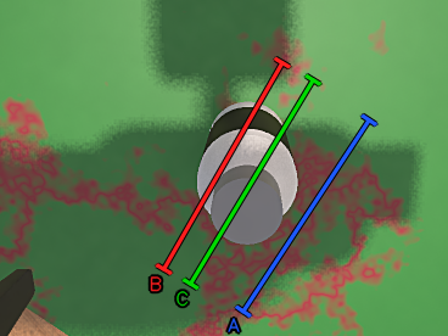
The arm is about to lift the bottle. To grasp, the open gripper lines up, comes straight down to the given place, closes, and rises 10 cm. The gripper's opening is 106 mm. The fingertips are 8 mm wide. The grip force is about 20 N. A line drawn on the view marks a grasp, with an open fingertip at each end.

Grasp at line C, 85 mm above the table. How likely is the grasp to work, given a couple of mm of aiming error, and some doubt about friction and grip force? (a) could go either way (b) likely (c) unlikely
b
